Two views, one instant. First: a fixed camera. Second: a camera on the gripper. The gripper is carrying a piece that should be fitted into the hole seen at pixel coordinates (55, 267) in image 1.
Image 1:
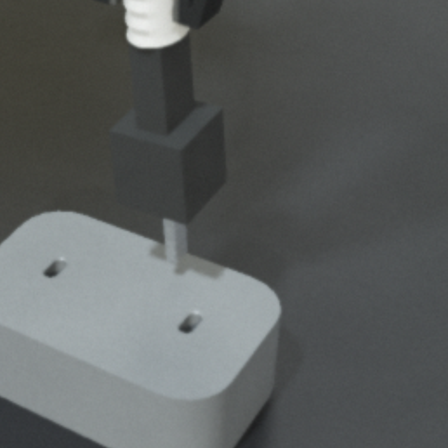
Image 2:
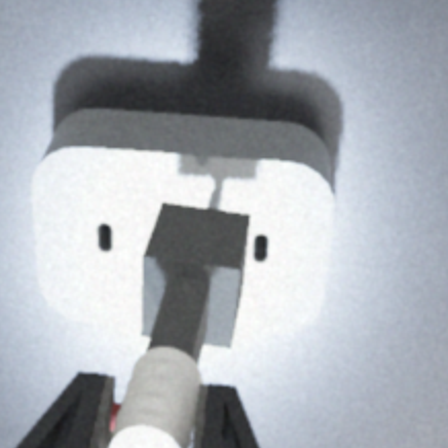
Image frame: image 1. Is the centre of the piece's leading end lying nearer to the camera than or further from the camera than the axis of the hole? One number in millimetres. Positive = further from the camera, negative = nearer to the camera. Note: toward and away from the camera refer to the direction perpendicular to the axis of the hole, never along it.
0
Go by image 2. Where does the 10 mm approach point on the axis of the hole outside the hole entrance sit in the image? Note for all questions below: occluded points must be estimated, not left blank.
(95, 269)
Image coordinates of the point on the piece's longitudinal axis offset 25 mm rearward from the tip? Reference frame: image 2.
(190, 295)
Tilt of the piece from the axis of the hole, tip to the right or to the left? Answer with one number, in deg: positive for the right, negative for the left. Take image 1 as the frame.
+6
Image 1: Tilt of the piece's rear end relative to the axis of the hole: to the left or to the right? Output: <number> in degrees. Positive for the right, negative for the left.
-6
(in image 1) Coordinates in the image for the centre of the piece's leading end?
(177, 255)
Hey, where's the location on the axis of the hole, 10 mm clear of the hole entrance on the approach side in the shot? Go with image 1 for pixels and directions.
(54, 220)
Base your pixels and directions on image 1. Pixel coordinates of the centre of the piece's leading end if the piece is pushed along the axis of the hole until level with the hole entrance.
(176, 273)
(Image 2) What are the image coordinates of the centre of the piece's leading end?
(216, 202)
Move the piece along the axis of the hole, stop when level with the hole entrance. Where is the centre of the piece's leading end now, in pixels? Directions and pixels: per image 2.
(217, 191)
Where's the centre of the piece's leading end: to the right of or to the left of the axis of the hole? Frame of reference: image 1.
right
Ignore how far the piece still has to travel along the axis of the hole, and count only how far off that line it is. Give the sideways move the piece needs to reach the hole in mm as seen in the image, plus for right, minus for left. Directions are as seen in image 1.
-20 mm
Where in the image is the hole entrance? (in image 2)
(104, 237)
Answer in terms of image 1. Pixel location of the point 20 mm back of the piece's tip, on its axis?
(169, 156)
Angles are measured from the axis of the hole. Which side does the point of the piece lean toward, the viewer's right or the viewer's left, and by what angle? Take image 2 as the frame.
The viewer's right, 4°
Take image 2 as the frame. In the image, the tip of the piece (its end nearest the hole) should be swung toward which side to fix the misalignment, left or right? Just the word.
left
